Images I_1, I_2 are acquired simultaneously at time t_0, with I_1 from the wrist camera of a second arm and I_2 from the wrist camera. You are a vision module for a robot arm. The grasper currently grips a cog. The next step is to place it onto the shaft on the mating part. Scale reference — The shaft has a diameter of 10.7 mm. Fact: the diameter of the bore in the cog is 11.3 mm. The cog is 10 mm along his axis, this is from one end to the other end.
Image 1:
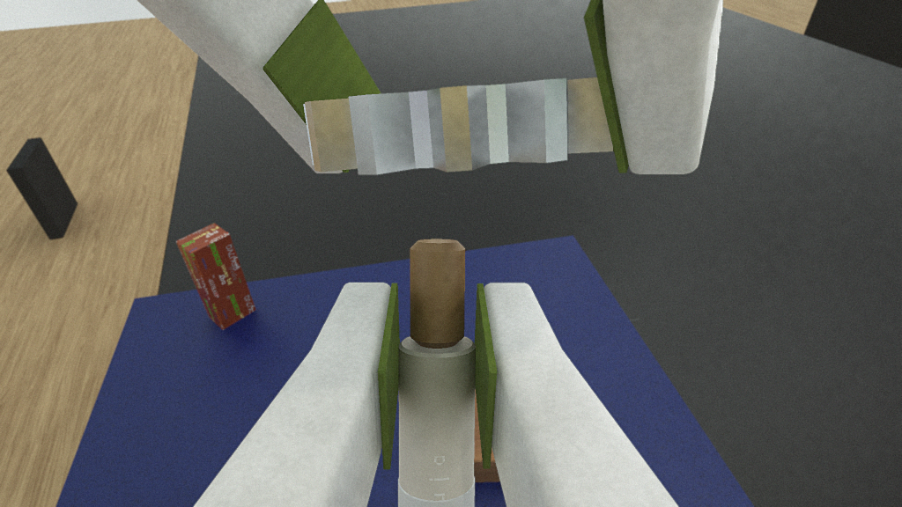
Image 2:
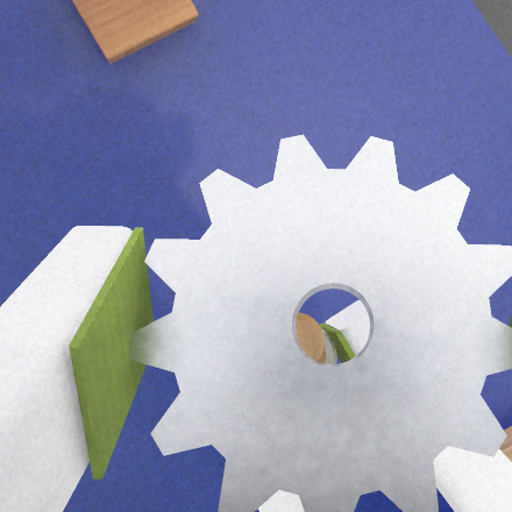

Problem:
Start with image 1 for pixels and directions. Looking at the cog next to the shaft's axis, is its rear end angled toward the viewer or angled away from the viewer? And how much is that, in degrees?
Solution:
9.0° toward
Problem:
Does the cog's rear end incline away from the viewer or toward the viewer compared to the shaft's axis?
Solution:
toward
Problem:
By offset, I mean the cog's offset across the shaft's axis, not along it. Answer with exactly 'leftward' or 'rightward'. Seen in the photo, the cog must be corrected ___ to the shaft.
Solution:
leftward
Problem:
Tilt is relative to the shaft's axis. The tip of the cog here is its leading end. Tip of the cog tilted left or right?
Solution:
Right
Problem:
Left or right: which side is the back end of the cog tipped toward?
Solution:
Left
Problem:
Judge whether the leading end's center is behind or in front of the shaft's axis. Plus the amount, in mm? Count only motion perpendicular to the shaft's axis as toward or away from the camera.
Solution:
4 mm in front
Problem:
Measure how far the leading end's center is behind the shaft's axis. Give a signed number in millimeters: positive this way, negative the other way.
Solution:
-4
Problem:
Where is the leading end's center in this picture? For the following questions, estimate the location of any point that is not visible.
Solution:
x=467, y=151
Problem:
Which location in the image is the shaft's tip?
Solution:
x=437, y=241
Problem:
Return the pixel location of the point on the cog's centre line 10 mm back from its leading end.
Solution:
x=464, y=93
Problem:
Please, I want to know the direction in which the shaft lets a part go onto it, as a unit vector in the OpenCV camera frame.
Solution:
[-0.01, 0.99, 0.12]
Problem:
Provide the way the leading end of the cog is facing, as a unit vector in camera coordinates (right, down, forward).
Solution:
[0.08, 0.96, 0.28]
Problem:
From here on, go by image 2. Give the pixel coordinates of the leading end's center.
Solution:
x=332, y=326
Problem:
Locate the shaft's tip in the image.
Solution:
x=293, y=340
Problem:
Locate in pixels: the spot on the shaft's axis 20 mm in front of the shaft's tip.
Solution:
x=286, y=316
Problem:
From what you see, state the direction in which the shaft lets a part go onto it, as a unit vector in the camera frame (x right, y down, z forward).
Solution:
[-0.04, 0.40, 0.91]
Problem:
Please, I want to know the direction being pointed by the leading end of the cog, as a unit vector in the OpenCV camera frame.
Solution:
[-0.05, 0.23, 0.97]
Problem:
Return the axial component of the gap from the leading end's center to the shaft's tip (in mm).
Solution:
17
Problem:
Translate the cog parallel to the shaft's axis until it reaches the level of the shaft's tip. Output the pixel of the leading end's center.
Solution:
x=333, y=345
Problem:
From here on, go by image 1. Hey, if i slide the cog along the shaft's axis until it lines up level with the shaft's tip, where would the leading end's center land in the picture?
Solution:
x=466, y=243
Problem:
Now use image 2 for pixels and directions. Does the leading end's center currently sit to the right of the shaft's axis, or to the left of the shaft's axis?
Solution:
right
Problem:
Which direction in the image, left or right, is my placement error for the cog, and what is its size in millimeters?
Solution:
Right, 7 mm
